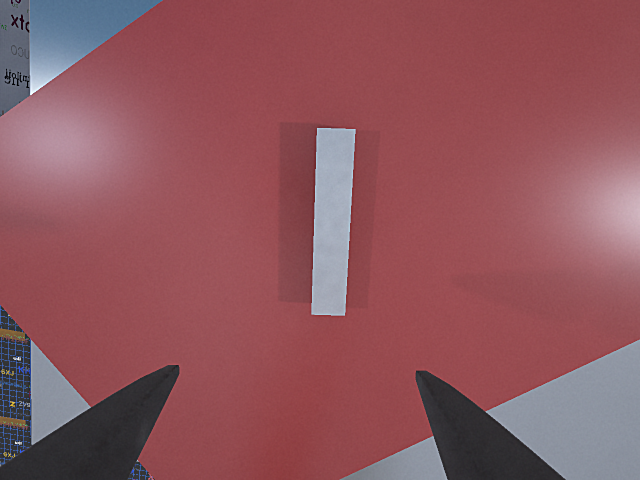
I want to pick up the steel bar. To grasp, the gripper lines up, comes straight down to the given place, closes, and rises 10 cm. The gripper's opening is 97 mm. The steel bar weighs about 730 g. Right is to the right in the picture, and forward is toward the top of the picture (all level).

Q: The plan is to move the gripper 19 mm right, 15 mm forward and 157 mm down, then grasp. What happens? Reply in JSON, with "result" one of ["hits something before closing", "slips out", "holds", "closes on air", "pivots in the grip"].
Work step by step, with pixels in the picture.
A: Open fingertips: (273, 239) and (389, 242)
Their height above the table: 9 mm
Way in: clear.
The fingers overlap it by 13 mm from their tips.
Width at the pads: 27 mm
Once gripped, the pads press on it head-on.
Weight: about 730 g
Center of mass: (331, 225), 14 mm horizontally from the middle of where it's gripped
The pads can hold that.
Answer: {"result": "holds"}

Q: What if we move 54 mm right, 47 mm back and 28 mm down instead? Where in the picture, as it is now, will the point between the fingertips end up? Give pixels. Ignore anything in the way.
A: (405, 418)

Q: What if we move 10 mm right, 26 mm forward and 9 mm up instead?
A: (321, 326)

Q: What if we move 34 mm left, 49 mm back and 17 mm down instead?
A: (232, 437)

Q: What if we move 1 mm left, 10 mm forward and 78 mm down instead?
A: (304, 280)
